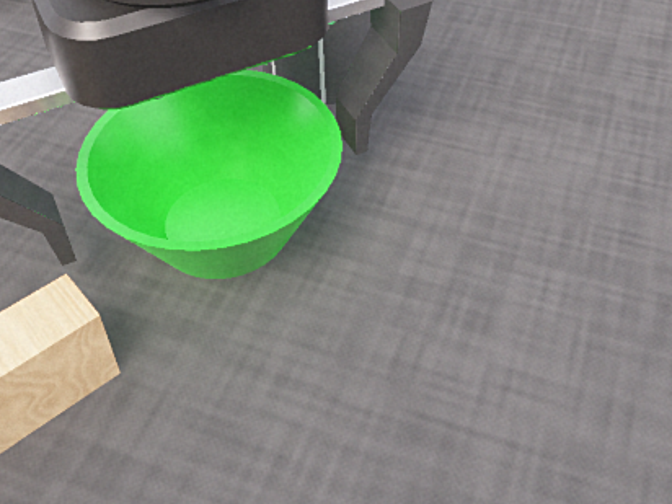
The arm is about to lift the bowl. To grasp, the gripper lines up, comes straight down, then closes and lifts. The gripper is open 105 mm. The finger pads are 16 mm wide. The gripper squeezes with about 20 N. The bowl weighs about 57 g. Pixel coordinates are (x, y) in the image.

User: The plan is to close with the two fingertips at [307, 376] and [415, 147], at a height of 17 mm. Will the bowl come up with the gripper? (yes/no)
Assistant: no
